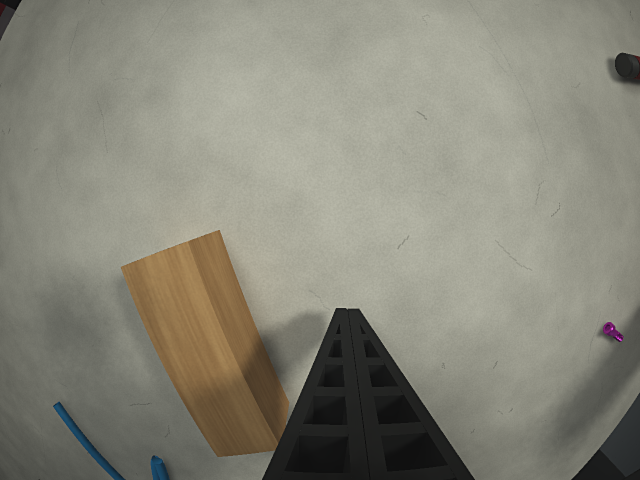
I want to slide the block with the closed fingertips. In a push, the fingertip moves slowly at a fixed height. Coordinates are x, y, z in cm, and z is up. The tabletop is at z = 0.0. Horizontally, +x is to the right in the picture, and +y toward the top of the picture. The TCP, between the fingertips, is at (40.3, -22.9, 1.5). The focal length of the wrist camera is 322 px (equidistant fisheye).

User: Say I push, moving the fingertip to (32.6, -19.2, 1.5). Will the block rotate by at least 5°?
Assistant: Yes.

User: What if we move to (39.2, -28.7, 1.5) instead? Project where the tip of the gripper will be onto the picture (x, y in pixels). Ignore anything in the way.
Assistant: (316, 435)

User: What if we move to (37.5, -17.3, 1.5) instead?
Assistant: (266, 171)

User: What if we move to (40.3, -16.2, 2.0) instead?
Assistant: (349, 138)

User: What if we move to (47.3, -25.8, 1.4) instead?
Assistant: (495, 372)
